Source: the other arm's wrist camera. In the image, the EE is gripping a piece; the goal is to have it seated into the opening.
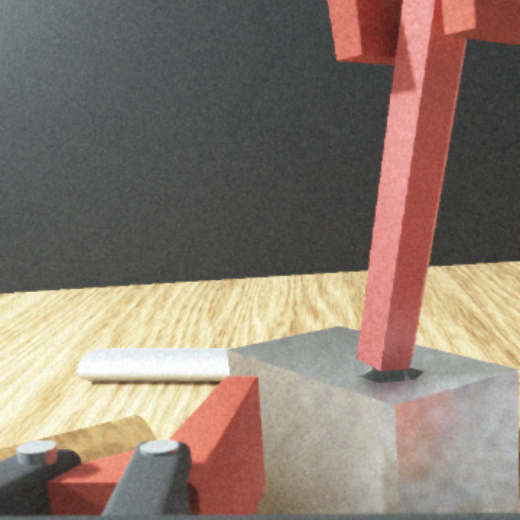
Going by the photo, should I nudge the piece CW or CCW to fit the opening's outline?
Nudge it 13° CW.
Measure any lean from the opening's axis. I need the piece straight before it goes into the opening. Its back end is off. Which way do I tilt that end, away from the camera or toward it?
Away from the camera.
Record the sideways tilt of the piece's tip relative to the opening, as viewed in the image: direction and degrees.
Left, 10°
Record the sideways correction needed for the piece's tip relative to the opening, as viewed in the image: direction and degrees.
Right, 10°
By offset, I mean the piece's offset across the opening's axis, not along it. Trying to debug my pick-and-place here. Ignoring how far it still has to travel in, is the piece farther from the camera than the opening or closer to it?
Farther
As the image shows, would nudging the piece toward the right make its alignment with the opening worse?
No
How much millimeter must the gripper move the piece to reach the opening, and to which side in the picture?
1.2 mm to the right
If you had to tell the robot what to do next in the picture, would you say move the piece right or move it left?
I'd say move it right.
